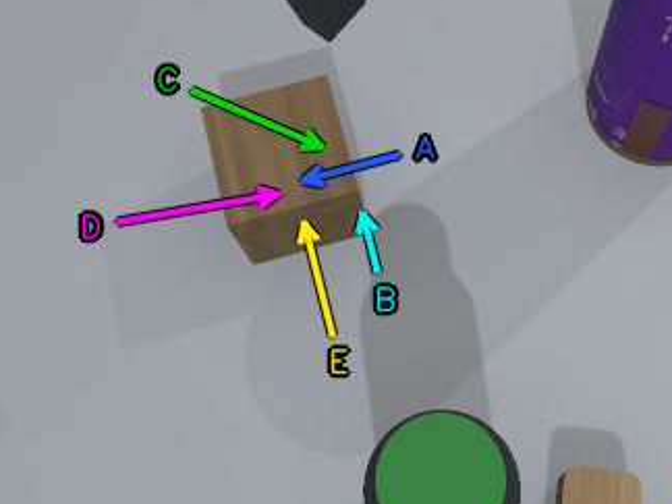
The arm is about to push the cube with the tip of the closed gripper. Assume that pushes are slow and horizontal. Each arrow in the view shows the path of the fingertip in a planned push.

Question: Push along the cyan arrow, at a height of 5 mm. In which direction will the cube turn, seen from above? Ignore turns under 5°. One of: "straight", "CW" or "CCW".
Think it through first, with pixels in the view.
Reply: The push goes from [377, 271] to [362, 214].
In the view, it goes mostly up.
The center of mass is at [289, 173]. Projected to the push's height, it's at [296, 190].
The push's line passes right of the center of mass.
Pushing up, right of the center of mass, turns it counterclockwise.
Answer: CCW
